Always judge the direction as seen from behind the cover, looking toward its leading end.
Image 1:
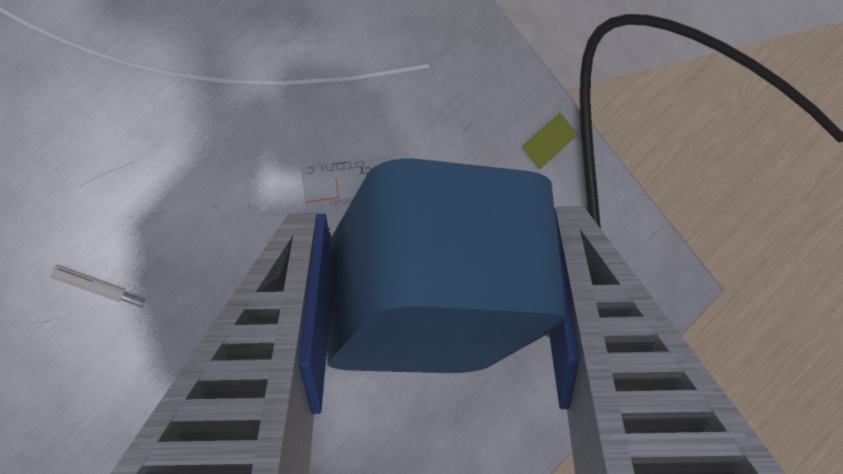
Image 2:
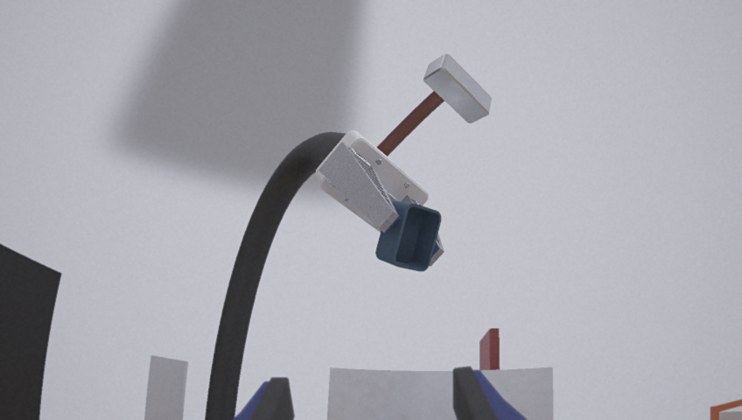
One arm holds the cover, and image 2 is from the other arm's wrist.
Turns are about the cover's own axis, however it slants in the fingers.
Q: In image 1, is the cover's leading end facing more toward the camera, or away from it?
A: Away
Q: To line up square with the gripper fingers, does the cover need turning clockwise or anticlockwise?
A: Anticlockwise
